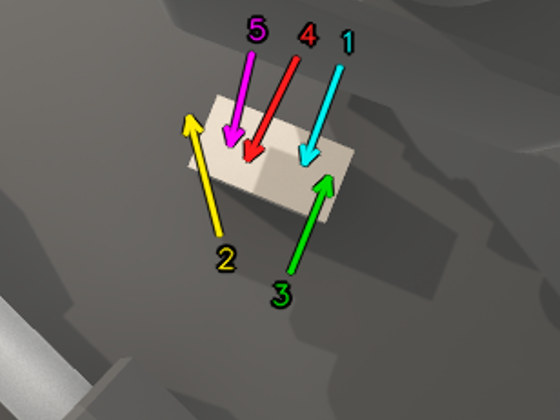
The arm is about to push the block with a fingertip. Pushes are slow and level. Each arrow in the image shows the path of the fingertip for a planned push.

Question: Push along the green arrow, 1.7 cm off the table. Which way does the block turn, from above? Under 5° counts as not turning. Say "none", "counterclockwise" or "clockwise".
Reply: counterclockwise

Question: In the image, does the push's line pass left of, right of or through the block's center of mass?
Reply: Right of it

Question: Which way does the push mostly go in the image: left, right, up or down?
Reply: up
